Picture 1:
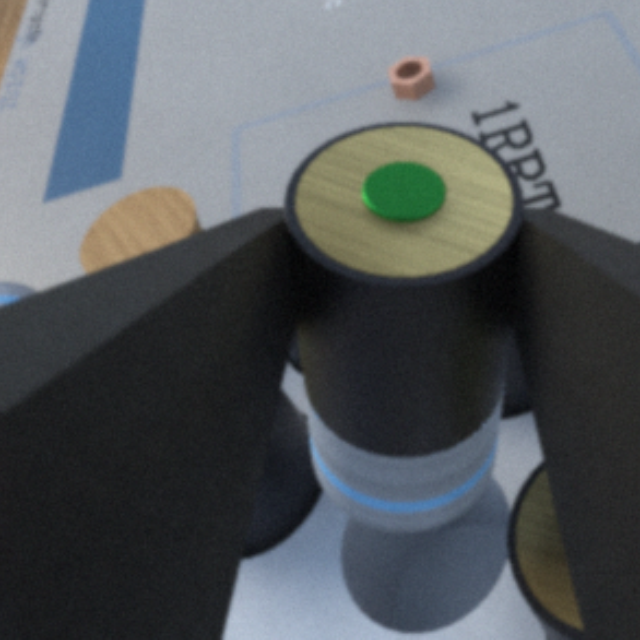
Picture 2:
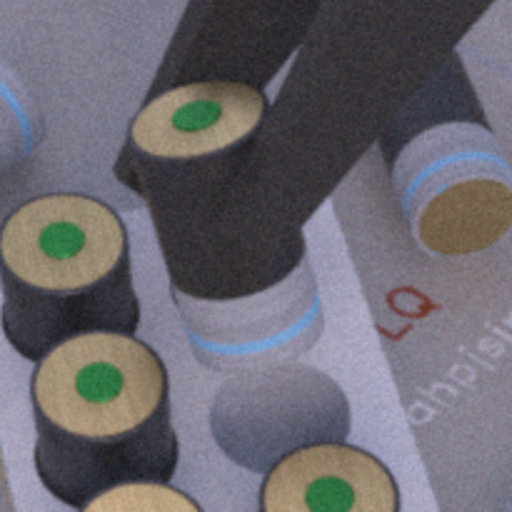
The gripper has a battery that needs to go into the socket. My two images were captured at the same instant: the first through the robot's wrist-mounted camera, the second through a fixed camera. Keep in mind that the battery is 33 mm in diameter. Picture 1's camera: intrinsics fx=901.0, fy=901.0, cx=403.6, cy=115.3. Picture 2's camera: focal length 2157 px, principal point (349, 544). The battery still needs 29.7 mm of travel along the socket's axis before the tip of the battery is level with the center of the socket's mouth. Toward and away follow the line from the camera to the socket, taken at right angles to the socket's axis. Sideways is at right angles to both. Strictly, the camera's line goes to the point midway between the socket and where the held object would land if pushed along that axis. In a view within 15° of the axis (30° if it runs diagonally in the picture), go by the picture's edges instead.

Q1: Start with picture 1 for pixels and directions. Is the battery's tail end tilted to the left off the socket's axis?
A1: No

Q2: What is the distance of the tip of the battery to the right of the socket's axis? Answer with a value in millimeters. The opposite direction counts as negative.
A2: 6

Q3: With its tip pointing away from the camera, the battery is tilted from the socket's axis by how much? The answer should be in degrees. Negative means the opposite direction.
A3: 10.8
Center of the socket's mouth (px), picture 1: (424, 536)
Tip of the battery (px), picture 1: (404, 443)
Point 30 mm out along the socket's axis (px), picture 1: (369, 457)
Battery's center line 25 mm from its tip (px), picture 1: (404, 356)
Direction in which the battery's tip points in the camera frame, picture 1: [0.00, 0.79, 0.62]
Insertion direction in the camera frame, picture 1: [0.34, 0.74, 0.58]
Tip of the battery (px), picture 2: (258, 332)
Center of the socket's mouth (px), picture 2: (280, 416)
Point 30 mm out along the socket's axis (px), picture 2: (281, 345)
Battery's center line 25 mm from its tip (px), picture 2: (234, 249)
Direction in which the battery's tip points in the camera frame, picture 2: [0.19, 0.72, 0.67]
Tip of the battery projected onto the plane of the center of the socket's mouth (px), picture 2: (258, 404)
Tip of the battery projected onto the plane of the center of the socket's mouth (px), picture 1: (455, 522)
